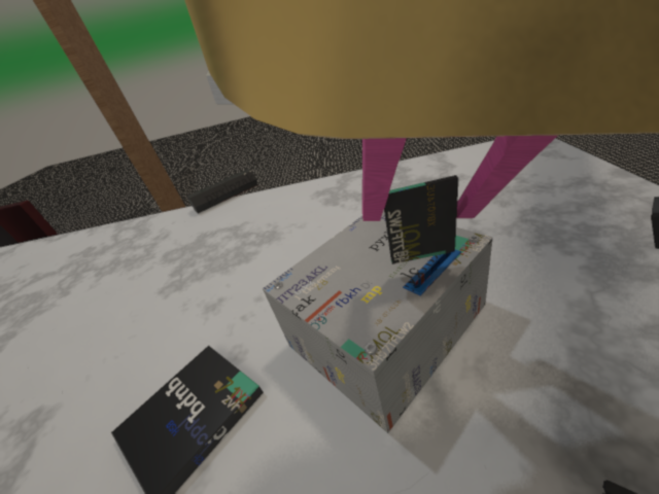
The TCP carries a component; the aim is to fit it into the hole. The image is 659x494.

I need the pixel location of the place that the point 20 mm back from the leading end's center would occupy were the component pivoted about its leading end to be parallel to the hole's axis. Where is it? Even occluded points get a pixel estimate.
(420, 212)

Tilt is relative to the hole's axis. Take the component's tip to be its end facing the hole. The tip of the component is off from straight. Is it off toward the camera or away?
away

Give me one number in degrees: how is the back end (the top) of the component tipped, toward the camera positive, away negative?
+5°

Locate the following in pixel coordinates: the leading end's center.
(422, 256)

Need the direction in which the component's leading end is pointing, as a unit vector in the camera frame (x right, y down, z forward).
[0.23, 0.74, 0.64]

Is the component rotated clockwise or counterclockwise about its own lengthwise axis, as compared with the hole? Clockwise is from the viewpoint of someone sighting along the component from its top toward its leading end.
Clockwise

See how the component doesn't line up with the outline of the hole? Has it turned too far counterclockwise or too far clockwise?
clockwise

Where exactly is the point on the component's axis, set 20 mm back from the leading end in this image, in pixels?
(420, 215)

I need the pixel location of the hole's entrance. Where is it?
(433, 267)

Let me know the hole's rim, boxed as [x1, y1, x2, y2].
[412, 250, 451, 287]

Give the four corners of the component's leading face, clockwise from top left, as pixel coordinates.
(391, 261), (453, 248), (455, 251), (392, 264)

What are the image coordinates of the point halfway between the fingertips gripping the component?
(417, 215)
